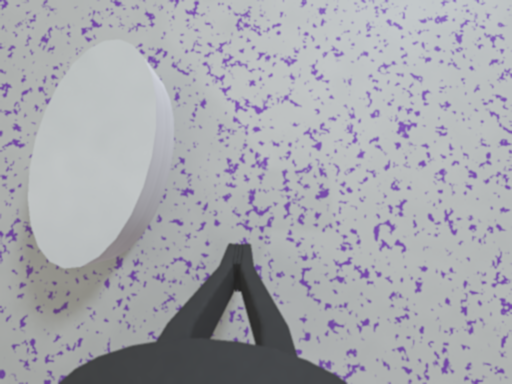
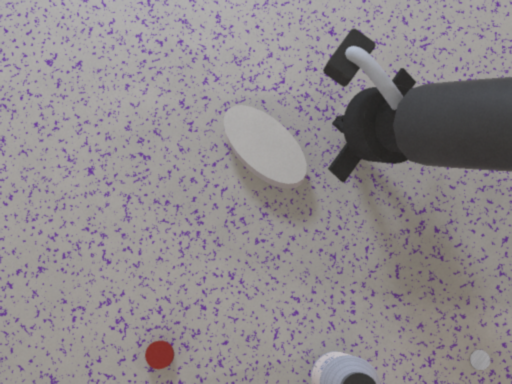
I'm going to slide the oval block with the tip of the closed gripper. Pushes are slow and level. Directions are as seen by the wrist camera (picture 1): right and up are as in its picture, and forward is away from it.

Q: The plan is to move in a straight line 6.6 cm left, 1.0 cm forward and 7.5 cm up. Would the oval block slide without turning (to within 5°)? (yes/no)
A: no

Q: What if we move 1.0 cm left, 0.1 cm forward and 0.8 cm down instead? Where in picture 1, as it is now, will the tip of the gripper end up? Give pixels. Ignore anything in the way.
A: (220, 272)
